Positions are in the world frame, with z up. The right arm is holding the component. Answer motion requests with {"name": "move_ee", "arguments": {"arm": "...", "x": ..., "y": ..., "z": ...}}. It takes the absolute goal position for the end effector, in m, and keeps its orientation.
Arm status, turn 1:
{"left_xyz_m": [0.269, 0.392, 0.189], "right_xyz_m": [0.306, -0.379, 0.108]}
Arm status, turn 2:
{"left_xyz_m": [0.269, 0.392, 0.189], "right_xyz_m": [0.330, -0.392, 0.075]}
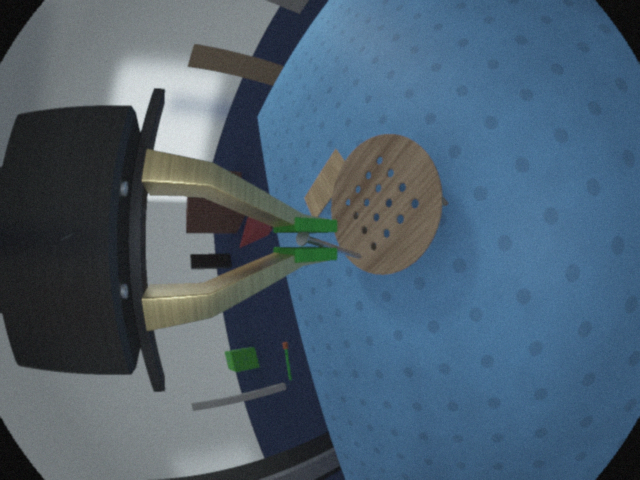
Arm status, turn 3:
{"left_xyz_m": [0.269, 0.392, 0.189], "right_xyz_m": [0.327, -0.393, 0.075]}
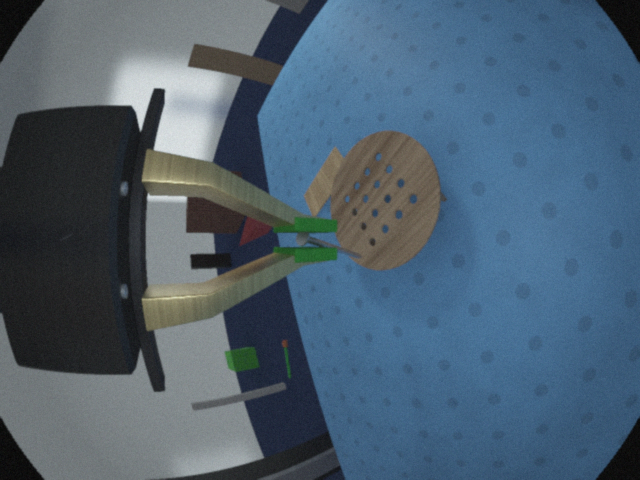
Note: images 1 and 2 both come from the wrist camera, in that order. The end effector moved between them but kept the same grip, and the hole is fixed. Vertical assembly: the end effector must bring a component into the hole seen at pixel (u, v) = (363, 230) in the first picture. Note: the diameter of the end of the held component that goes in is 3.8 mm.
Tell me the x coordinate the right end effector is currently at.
0.327
